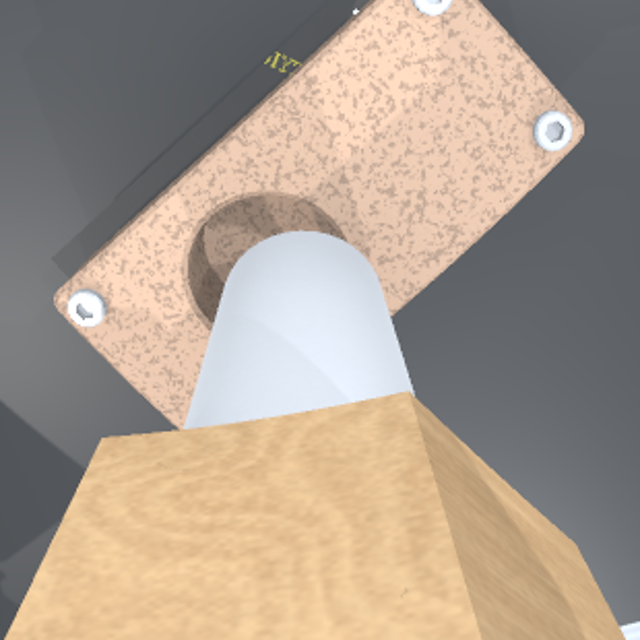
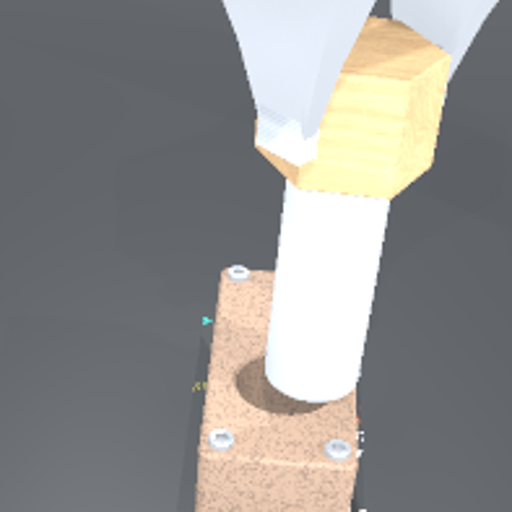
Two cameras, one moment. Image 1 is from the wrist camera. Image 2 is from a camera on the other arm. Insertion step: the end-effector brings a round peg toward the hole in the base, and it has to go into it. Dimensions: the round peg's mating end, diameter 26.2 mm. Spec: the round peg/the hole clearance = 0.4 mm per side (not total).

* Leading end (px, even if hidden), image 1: (302, 302)
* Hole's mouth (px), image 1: (267, 274)
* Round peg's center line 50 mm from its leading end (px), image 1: (304, 473)
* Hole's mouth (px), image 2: (284, 381)
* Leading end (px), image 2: (310, 376)
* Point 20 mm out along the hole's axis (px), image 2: (291, 323)
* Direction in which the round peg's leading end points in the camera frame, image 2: [-0.06, 0.77, 0.63]
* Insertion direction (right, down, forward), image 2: [-0.04, 0.78, 0.62]
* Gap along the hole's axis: 1.6 mm
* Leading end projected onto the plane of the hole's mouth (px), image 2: (309, 380)
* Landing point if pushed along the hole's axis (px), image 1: (302, 298)
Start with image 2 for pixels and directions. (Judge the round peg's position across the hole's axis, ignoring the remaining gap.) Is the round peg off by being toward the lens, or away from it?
Away from the lens, 1.7 mm.
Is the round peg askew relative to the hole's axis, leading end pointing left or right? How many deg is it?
Left, 1 degree
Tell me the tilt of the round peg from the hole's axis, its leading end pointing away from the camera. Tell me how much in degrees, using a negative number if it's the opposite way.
1
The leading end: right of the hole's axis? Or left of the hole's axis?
Right
